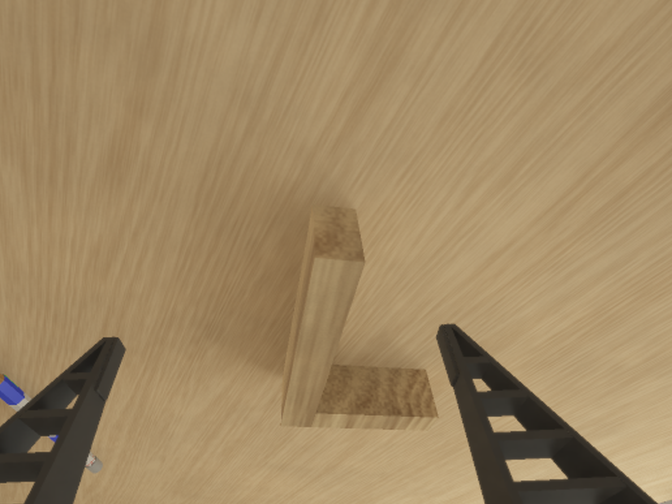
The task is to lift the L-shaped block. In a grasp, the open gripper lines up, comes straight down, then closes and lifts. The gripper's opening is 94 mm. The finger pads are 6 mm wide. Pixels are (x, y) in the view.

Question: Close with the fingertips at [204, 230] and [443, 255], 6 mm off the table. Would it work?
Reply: Yes
